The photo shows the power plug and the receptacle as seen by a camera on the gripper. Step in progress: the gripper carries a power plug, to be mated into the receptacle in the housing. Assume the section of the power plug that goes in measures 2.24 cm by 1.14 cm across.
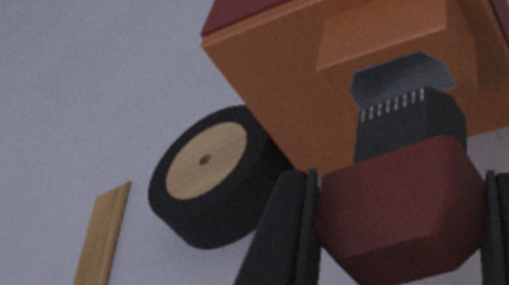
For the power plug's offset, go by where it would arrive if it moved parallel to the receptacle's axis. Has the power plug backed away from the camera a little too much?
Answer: No
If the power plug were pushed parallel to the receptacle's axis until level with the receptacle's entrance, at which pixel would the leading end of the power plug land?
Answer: [407, 72]
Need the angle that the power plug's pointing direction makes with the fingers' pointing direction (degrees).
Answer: 2
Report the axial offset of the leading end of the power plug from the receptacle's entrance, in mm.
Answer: 14.5
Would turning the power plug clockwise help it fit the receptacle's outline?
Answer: Yes.
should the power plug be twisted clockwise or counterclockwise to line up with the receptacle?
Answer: clockwise
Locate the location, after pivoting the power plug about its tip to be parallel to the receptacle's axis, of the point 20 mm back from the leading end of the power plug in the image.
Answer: [402, 188]
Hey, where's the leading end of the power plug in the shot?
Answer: [405, 116]
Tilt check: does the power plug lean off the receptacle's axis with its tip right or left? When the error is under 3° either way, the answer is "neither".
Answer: neither
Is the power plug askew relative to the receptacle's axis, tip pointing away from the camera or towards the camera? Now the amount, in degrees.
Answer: 0°
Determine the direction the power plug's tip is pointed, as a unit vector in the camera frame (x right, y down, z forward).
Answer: [0.04, -0.78, 0.63]
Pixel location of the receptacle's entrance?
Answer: [397, 81]
